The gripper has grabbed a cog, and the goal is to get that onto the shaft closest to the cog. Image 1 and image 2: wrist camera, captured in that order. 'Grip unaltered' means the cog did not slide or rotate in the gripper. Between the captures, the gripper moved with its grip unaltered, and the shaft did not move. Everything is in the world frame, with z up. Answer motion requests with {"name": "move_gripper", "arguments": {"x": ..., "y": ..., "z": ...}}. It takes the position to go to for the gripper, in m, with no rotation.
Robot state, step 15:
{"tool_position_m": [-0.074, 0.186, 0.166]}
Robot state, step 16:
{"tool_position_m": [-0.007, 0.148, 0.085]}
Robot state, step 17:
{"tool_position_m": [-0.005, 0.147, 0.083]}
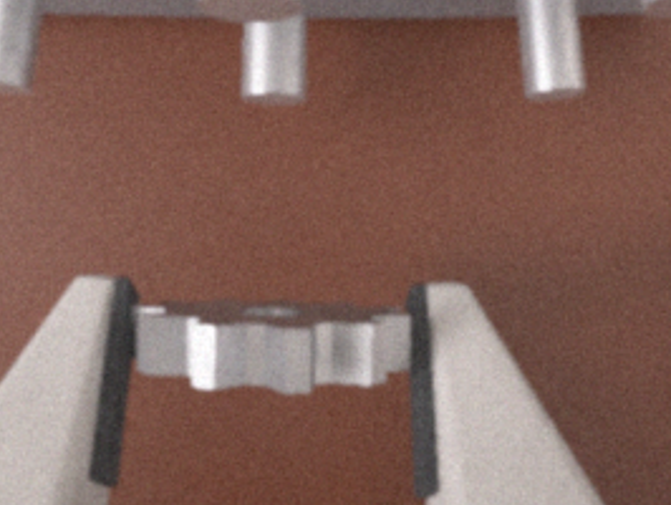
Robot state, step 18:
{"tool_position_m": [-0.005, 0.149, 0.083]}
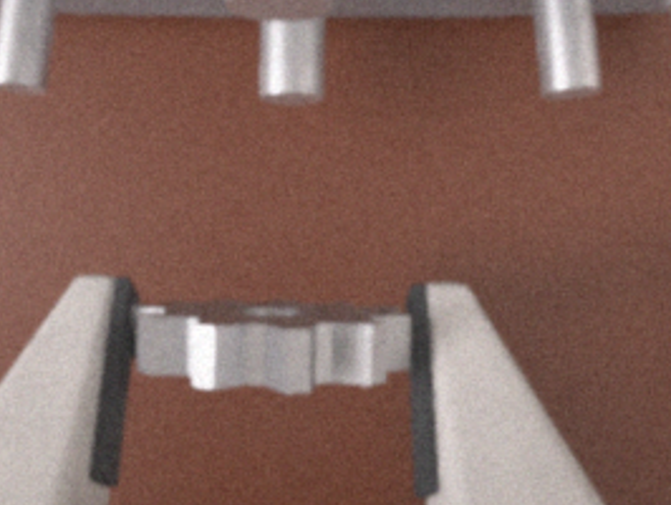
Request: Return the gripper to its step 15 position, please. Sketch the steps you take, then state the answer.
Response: Now at [-0.005, 0.149, 0.083]
Move by [-0.069, 0.037, 0.083]
x: -0.005 - 0.069 = -0.074
y: 0.149 + 0.037 = 0.186
z: 0.083 + 0.083 = 0.166
Answer: {"name": "move_gripper", "arguments": {"x": -0.074, "y": 0.186, "z": 0.166}}
